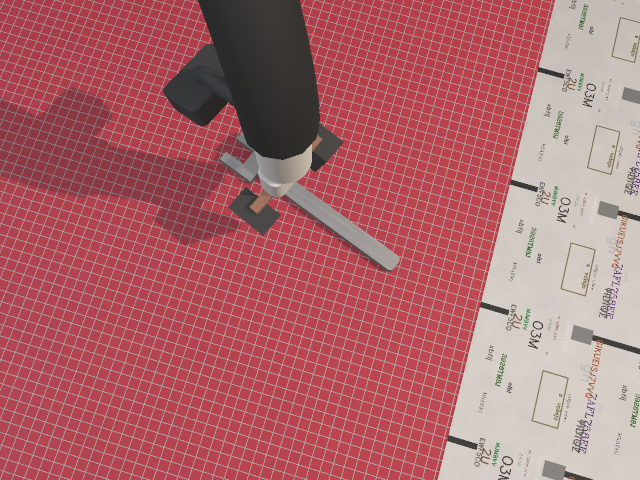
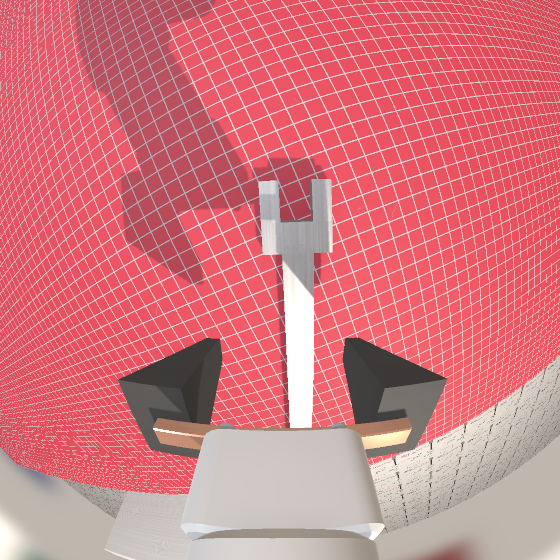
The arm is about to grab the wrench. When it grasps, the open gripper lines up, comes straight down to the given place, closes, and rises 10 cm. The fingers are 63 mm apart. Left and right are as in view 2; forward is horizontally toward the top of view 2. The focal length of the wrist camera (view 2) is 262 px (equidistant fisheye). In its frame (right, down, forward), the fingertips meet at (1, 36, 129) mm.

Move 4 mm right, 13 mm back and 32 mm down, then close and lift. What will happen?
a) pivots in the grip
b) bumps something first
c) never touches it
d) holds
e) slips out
d

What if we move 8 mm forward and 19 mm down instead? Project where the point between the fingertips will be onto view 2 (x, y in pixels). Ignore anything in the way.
(282, 319)

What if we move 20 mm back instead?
(282, 379)
